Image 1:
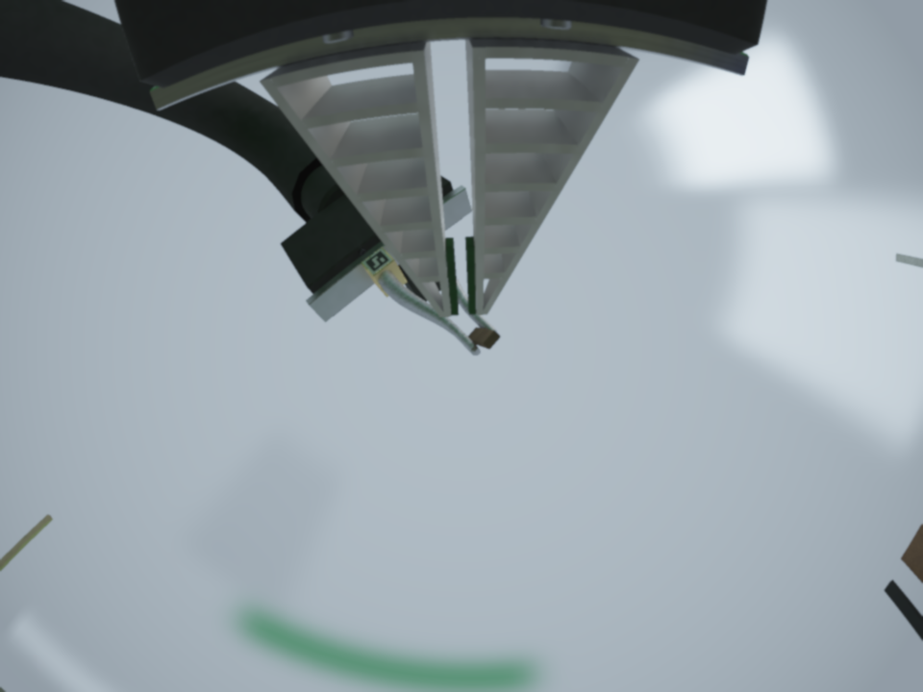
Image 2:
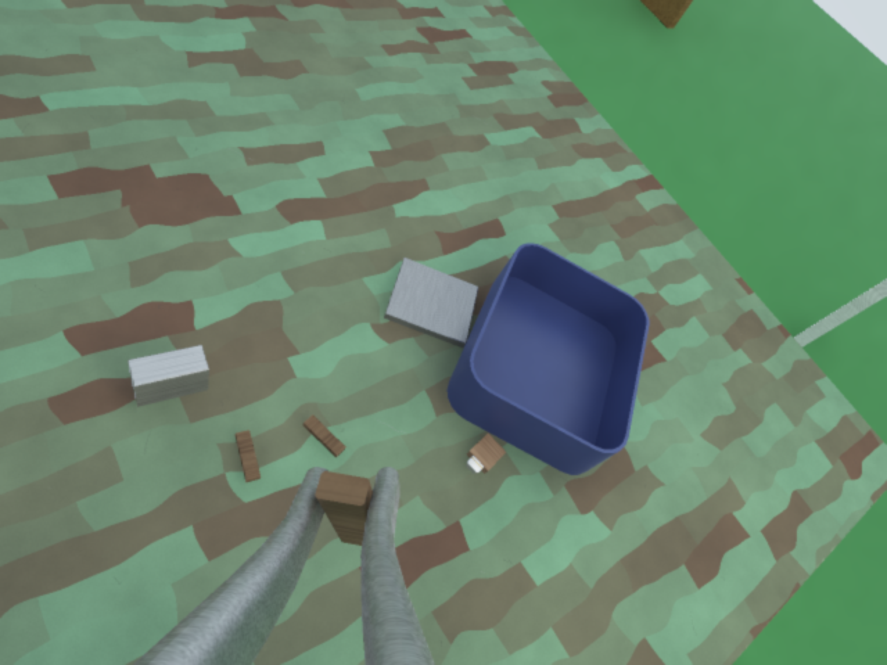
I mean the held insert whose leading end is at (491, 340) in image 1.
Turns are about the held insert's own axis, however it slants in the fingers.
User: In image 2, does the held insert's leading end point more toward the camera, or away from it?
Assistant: Away
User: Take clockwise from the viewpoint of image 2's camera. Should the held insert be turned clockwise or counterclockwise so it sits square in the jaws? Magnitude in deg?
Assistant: Counterclockwise, 10°
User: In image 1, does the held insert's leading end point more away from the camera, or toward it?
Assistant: Toward
